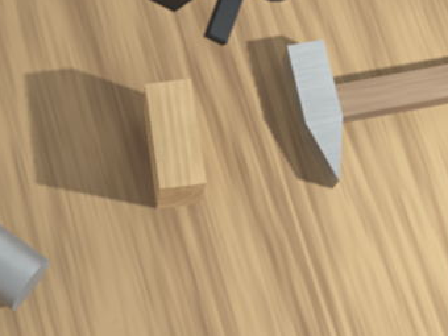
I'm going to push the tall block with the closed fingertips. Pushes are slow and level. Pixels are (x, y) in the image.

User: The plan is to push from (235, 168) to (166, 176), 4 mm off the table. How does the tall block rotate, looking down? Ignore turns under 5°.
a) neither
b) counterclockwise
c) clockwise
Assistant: c
